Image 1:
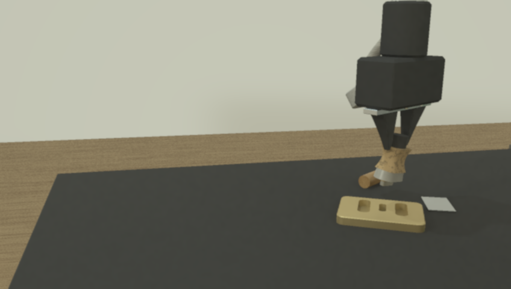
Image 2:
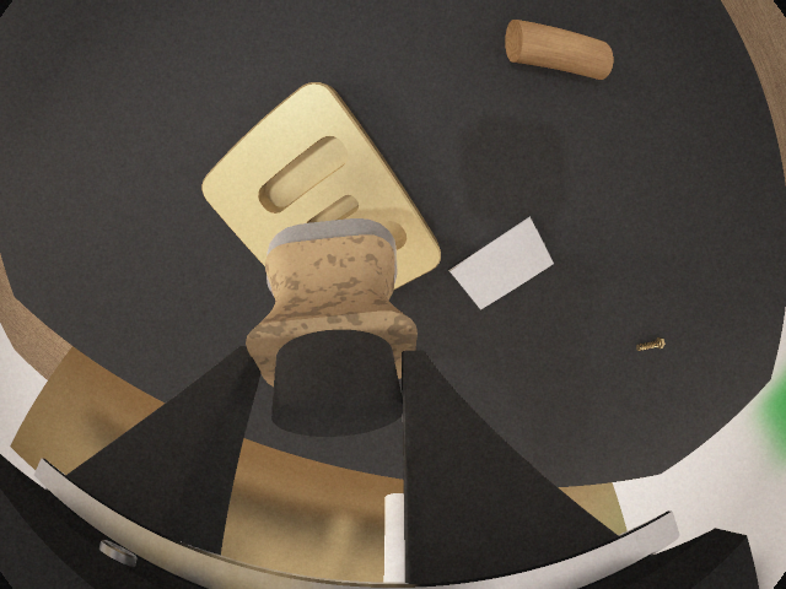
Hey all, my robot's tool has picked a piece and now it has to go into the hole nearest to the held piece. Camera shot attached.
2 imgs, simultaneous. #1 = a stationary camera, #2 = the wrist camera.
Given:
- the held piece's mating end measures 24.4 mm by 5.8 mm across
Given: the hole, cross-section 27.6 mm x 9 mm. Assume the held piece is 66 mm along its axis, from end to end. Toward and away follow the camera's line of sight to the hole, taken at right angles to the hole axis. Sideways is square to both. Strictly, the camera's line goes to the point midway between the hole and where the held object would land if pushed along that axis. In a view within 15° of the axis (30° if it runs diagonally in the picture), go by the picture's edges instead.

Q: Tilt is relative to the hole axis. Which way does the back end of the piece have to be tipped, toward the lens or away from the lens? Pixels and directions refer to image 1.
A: Toward the lens

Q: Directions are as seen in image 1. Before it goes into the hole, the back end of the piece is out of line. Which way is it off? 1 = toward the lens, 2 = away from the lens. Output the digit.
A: 2

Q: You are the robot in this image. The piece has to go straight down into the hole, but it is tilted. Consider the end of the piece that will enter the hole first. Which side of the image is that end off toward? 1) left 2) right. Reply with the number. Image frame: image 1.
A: 1

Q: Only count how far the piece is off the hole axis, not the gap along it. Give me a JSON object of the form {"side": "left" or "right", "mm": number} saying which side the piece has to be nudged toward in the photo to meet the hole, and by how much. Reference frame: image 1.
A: {"side": "left", "mm": 2.3}

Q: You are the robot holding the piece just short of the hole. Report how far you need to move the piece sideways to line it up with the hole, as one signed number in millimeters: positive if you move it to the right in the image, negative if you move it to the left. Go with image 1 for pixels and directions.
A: -2.3 mm

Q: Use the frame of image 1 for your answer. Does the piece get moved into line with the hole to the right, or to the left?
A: left

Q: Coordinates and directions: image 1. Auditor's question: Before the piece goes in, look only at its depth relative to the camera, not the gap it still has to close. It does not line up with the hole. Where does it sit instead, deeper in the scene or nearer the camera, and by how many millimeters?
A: Deeper in the scene, 4.8 mm
